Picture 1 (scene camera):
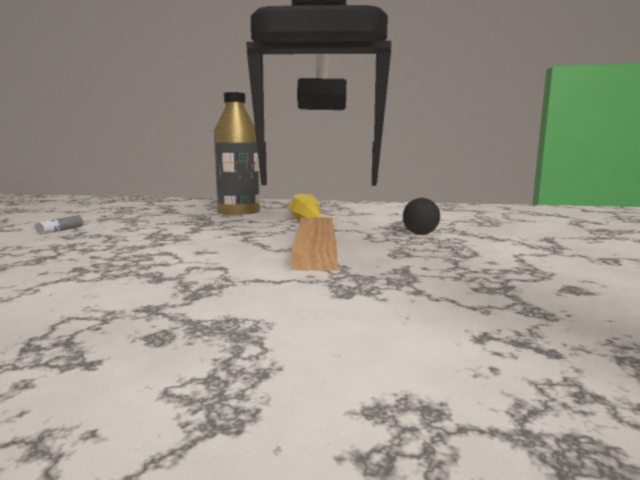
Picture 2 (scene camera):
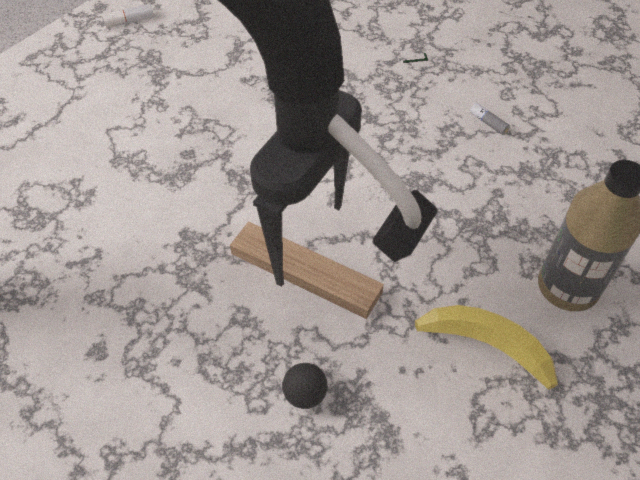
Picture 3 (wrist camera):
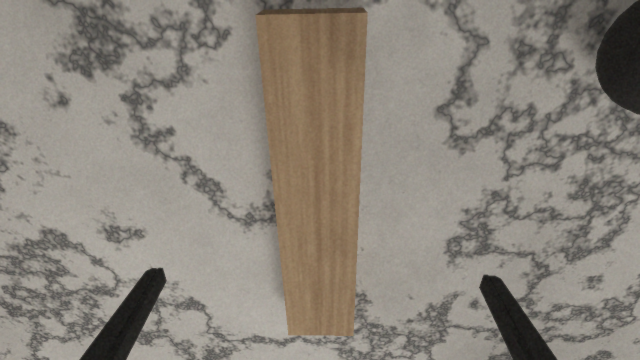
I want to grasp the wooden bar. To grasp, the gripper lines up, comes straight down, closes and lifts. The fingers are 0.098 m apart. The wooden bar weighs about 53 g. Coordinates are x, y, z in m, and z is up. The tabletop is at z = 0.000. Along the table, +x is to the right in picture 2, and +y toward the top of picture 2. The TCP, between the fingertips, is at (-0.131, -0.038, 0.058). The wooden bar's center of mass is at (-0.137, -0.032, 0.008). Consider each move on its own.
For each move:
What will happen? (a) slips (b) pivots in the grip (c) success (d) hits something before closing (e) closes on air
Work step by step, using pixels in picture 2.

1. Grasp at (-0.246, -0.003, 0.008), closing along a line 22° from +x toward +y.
Open fingertips: (152, 260) and (244, 230)
Their height above the table: 0.008 m
Way in: a finger hits the wooden bar at (244, 226).
Answer: d

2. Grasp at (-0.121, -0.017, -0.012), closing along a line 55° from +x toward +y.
Open fingertips: (292, 301) and (347, 236)
Their height above the table: -0.012 m
Way in: a finger hits the table at (294, 296).
Answer: d

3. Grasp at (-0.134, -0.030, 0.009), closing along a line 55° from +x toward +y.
Open fingertips: (278, 301) and (335, 234)
Their height above the table: 0.009 m
Way in: clear.
The fingers overlap it by 0.007 m from their tips.
Width at the pads: 0.034 m
Once gripped, the pads press on it about 5° from head-on.
Weight: about 53 g
Center of mass: (305, 268), 0.001 m horizontally from the middle of where it's gripped
The pads can hold that.
Answer: c

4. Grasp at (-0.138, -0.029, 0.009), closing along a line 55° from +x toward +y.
Open fingertips: (275, 301) and (331, 233)
Their height above the table: 0.009 m
Way in: clear.
The fingers overlap it by 0.008 m from their tips.
Width at the pads: 0.034 m
Once gripped, the pads press on it about 5° from head-on.
Weight: about 53 g
Center of mass: (305, 268), 0.002 m horizontally from the middle of where it's gripped
The pads can hold that.
Answer: c

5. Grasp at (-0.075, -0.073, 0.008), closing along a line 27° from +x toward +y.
Open fingertips: (323, 324) and (412, 284)
Their height above the table: 0.008 m
Way in: clear.
The fingers overlap it by 0.008 m from their tips.
They meet a corner or a slope.
That's too steep for friction to hold.
Answer: a

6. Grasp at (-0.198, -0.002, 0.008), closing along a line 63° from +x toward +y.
Open fingertips: (220, 280) and (269, 211)
Their height above the table: 0.008 m
Way in: clear.
The fingers overlap it by 0.008 m from their tips.
Width at the pads: 0.034 m
Once gripped, the pads press on it head-on.
Weight: about 53 g
Center of mass: (305, 268), 0.068 m horizontally from the middle of where it's gripped
The pads can hold that.
Answer: c

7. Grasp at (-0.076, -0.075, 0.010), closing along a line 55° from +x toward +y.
Open fingertips: (339, 342) and (394, 270)
Their height above the table: 0.010 m
Way in: clear.
The fingers overlap it by 0.007 m from their tips.
Width at the pads: 0.034 m
Once gripped, the pads press on it head-on.
Weight: about 53 g
Center of mass: (305, 268), 0.075 m horizontally from the middle of where it's gripped
The pads can hold that.
Answer: c

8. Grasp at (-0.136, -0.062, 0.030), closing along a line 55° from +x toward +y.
Open fingertips: (274, 319) and (334, 247)
Their height above the table: 0.030 m
Way in: clear.
Between the pads: nothing. They close 0.014 m short of it.
Answer: e
